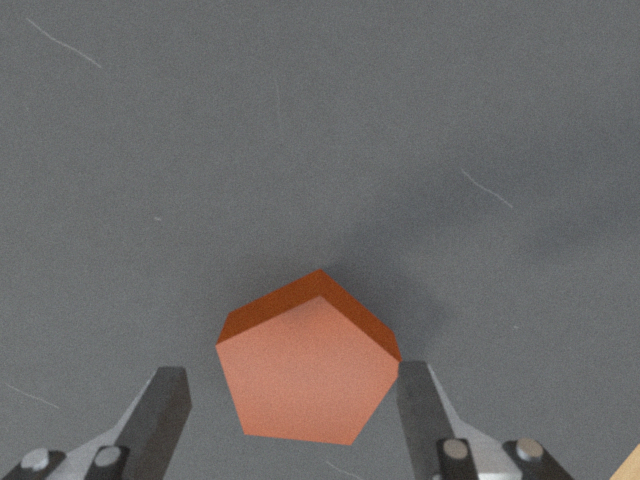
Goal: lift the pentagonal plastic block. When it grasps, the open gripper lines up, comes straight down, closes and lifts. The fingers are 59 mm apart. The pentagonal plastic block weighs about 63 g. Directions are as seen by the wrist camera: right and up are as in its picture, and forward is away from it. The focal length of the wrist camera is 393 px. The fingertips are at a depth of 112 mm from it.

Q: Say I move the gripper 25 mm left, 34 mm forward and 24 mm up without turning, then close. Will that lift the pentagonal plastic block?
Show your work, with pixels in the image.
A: Open fingertips: (151, 288) and (310, 284)
Their height above the table: 10 mm
Way in: a finger hits the pentagonal plastic block at (311, 317).
Answer: No

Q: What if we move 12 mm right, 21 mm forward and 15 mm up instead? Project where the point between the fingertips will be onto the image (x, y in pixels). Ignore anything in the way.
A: (333, 318)

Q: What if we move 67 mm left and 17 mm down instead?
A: (57, 444)

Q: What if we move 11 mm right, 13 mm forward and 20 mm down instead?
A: (329, 430)

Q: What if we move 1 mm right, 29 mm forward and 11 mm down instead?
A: (300, 385)
